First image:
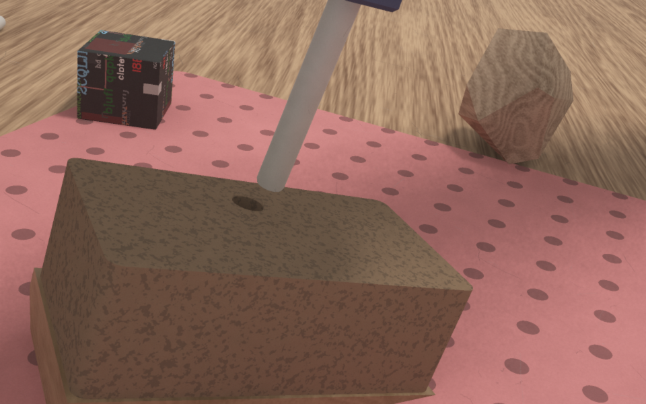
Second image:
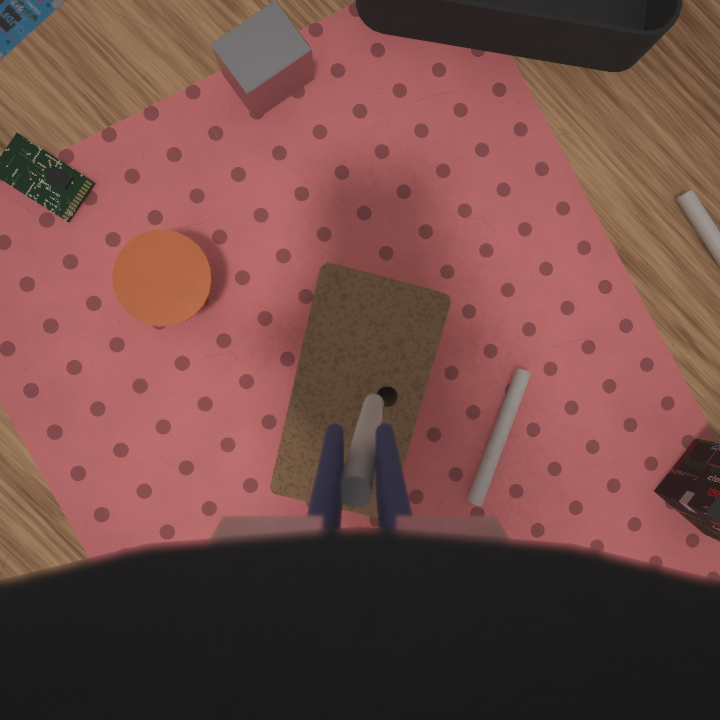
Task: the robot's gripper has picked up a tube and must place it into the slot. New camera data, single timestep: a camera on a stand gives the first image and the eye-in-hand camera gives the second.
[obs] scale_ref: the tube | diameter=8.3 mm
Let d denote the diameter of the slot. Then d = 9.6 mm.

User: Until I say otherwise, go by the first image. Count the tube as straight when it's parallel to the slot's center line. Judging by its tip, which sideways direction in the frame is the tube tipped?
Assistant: Left
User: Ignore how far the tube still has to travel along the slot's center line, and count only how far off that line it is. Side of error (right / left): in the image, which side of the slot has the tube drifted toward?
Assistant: Right
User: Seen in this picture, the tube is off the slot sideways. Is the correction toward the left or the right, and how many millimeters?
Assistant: Toward the left, 4.1 mm
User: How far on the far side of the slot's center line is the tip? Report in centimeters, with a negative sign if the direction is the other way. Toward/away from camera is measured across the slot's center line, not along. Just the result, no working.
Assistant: -0.46
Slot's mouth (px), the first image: (248, 202)
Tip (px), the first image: (269, 184)
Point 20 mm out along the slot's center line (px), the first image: (269, 140)
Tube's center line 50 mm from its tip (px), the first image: (337, 20)
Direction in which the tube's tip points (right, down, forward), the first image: [-0.38, 0.83, 0.40]
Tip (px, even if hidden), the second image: (373, 402)
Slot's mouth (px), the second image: (386, 396)
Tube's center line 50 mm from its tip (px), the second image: (364, 447)
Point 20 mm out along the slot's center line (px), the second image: (390, 410)
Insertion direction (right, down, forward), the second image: [0.00, -0.19, 0.98]
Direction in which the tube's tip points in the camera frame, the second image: [0.09, -0.18, 0.98]
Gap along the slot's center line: 0.90 cm
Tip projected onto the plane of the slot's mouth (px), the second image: (373, 396)
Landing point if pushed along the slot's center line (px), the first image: (259, 212)
